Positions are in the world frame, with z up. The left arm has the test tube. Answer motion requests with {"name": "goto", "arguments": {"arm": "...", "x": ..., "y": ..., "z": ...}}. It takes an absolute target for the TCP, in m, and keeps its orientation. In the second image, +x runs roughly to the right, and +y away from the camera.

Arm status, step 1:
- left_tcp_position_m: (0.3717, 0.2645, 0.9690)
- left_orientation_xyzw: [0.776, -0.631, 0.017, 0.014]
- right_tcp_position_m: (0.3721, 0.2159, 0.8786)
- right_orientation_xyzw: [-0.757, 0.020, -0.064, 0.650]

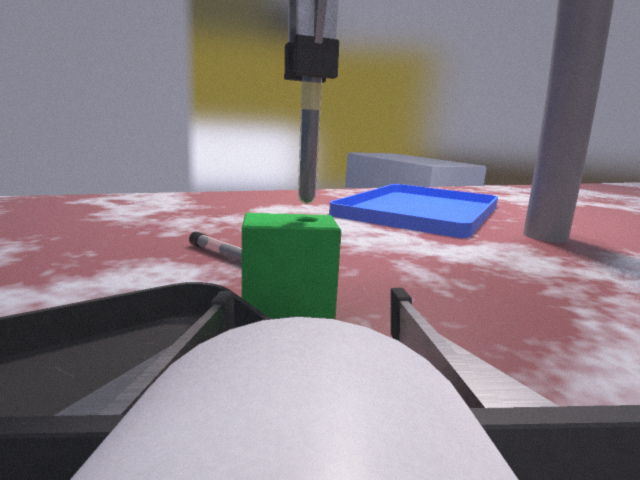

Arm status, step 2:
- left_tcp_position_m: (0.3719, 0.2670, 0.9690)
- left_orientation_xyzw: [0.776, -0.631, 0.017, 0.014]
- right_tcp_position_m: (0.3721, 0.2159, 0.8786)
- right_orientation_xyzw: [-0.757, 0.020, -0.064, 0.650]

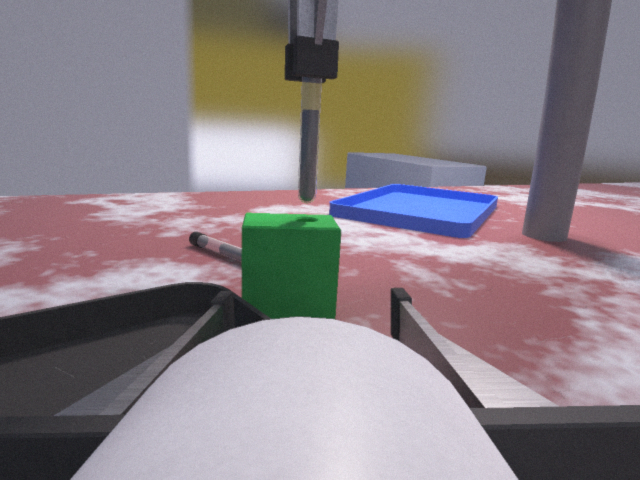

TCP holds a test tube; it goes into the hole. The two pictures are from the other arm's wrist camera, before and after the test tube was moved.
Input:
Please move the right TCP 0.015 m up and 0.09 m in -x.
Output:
{"name": "goto", "arguments": {"arm": "right", "x": 0.2821, "y": 0.2159, "z": 0.8936}}
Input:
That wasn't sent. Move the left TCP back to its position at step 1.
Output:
{"name": "goto", "arguments": {"arm": "left", "x": 0.3717, "y": 0.2645, "z": 0.9690}}
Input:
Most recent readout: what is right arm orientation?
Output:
[-0.757, 0.020, -0.064, 0.650]
